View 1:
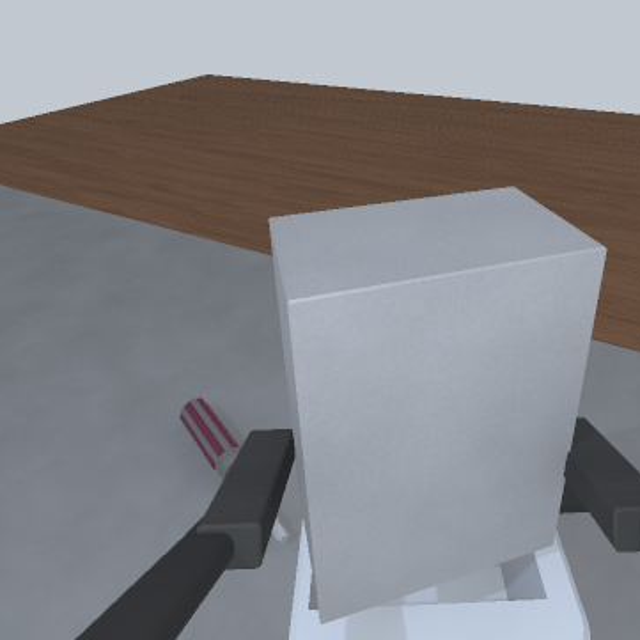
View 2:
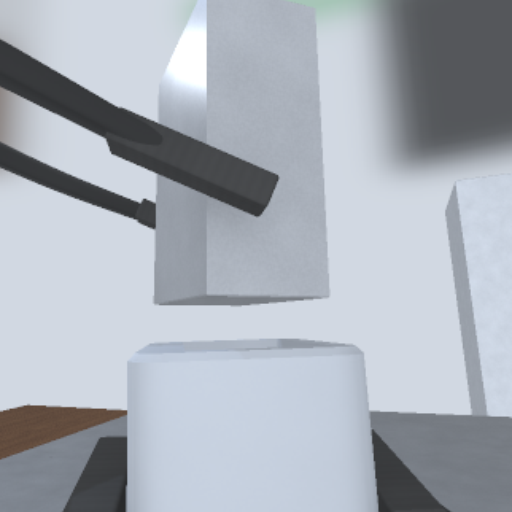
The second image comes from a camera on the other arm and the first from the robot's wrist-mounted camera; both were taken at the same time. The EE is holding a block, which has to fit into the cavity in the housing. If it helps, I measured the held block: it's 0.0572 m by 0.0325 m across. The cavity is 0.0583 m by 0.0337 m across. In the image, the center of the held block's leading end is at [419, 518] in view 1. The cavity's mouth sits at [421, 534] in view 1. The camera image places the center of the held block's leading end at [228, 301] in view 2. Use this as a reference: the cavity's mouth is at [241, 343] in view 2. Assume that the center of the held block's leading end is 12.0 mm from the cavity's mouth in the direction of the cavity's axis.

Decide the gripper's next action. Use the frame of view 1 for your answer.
Twist the block 15° clockwise, as seen from its rear end. Shift the block 1 mm right and 3 mm farther from the camera. Then slide it straight in.
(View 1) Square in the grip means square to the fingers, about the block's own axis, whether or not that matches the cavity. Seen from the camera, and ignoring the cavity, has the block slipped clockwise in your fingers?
No
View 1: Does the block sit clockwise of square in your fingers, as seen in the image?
No
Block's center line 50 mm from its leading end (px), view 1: [422, 363]
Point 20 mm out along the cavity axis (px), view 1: [422, 485]
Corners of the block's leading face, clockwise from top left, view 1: [299, 493], [489, 441], [552, 546], [320, 626]
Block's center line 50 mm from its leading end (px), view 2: [226, 142]
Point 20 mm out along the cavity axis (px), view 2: [238, 274]
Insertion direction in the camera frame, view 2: [0.03, 0.98, -0.20]
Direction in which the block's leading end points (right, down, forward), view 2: [0.00, 0.98, -0.19]
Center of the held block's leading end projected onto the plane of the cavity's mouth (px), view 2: [229, 343]
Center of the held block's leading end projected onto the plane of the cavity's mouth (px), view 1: [418, 547]
